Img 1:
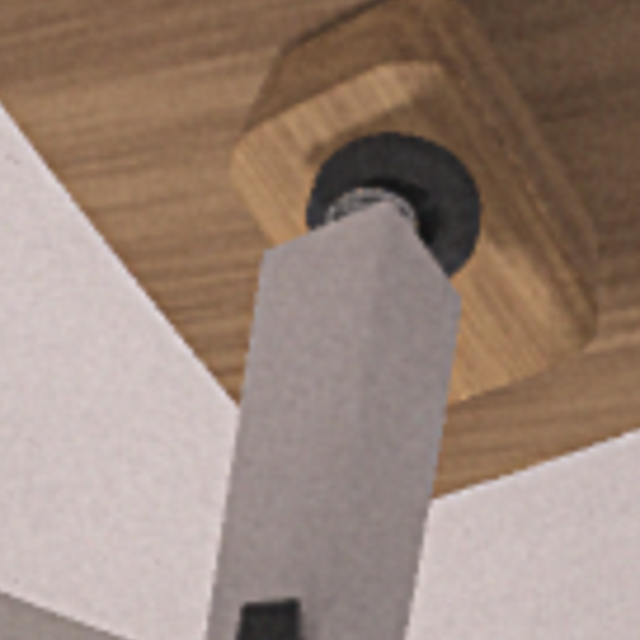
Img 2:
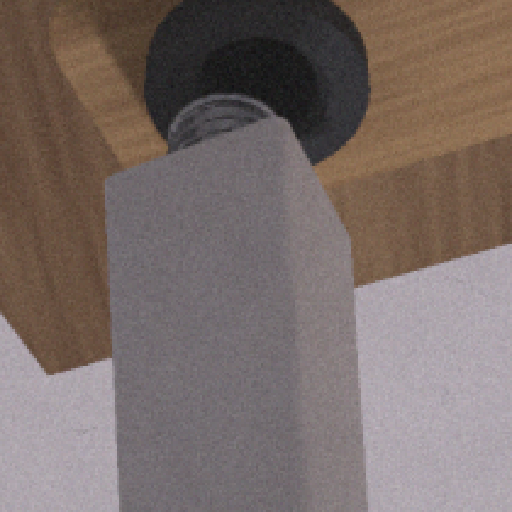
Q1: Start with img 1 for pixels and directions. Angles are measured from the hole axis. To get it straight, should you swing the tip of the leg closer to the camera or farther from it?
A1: farther
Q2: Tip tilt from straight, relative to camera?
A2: 3° toward the camera.
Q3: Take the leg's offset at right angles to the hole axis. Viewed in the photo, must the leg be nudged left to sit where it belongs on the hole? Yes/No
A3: No
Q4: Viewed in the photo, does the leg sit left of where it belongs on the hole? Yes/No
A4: Yes
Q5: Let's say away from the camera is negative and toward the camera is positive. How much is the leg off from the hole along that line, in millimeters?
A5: +3.3 mm
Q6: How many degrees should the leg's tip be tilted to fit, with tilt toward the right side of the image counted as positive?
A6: 2°
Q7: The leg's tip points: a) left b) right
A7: a
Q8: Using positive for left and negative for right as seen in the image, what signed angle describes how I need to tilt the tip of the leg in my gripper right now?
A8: -2°
